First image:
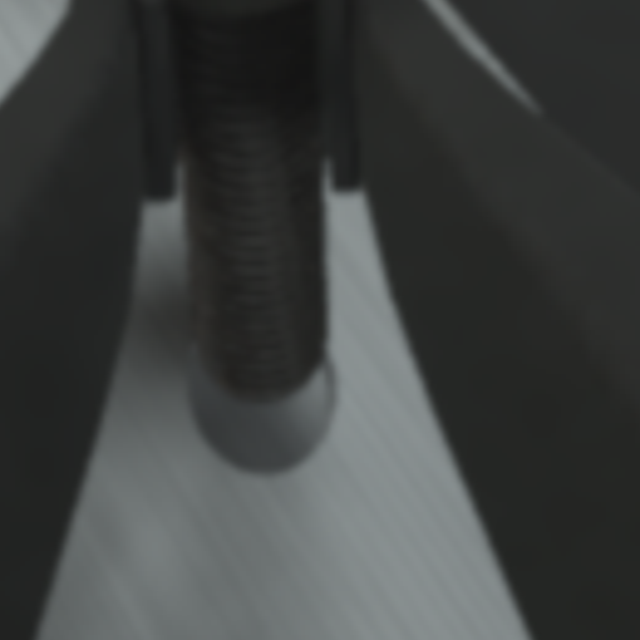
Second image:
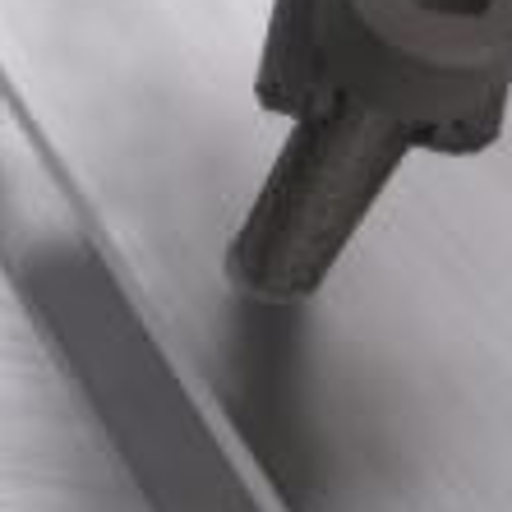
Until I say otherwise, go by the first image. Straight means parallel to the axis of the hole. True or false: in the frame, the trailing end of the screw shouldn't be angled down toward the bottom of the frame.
False
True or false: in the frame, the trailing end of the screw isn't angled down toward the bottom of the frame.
True
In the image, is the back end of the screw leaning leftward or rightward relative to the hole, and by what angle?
Leftward, 7°
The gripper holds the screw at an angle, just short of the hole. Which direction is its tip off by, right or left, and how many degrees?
Right, 7 degrees
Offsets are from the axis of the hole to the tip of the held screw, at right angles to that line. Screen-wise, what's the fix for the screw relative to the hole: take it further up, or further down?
Take it further down on the screen.
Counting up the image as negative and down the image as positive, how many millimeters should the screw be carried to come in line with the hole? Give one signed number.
+2.8 mm
